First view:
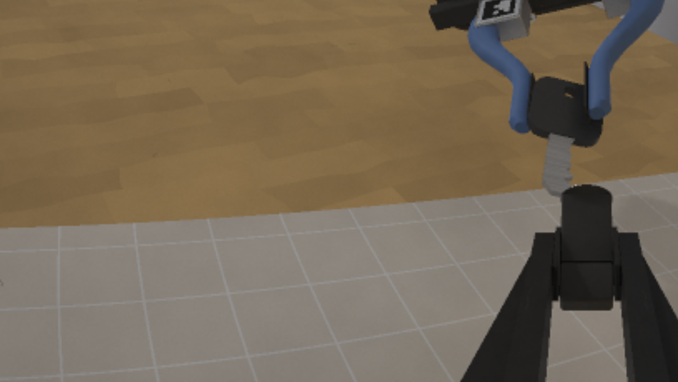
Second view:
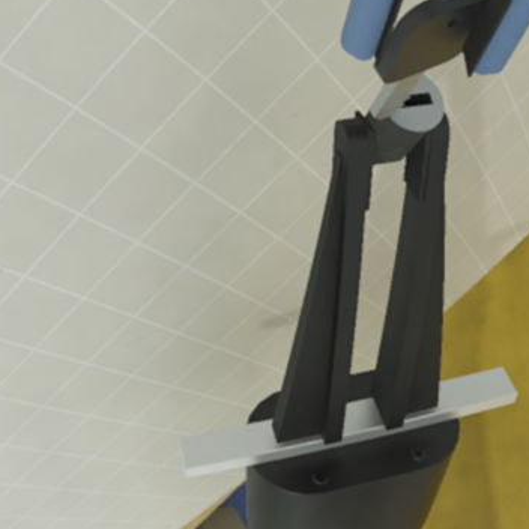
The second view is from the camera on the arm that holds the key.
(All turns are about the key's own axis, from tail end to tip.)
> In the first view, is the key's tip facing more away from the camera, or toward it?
toward
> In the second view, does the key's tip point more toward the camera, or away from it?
away
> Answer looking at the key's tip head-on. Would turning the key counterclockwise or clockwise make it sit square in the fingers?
counterclockwise
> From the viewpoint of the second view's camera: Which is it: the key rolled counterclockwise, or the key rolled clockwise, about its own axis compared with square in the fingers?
counterclockwise
